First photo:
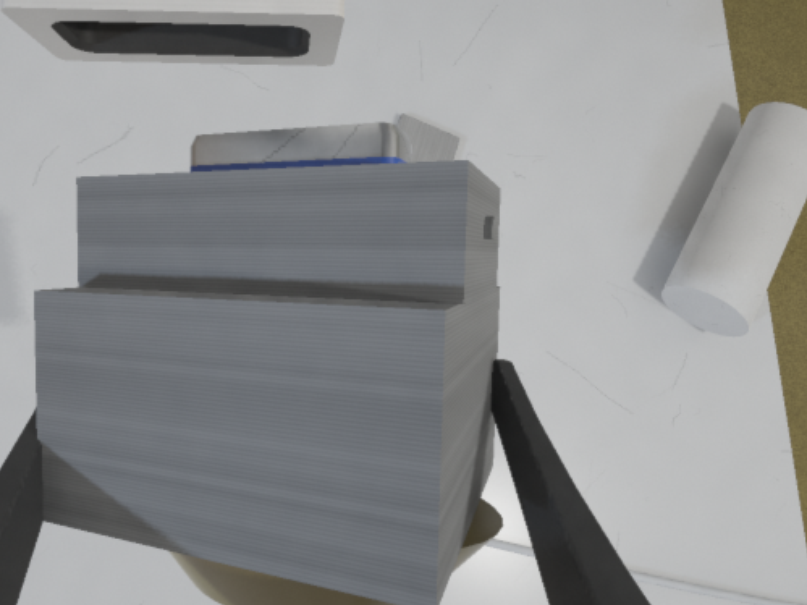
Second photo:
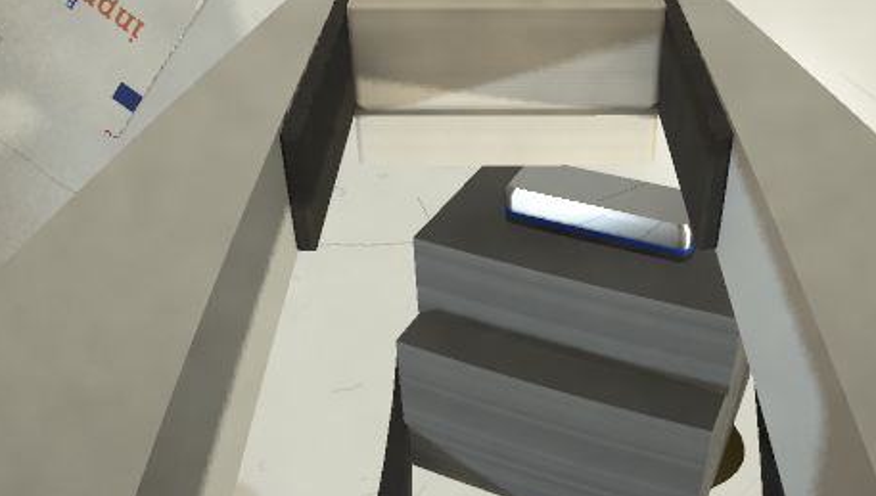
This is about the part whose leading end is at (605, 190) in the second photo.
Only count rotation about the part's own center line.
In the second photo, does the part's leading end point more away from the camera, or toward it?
toward
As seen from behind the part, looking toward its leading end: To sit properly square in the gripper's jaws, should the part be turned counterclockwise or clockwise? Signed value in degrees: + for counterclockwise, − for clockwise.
-25
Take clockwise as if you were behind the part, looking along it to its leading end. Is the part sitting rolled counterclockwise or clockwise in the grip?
counterclockwise
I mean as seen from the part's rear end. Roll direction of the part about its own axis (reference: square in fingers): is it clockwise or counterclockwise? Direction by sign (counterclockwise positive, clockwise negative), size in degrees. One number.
25
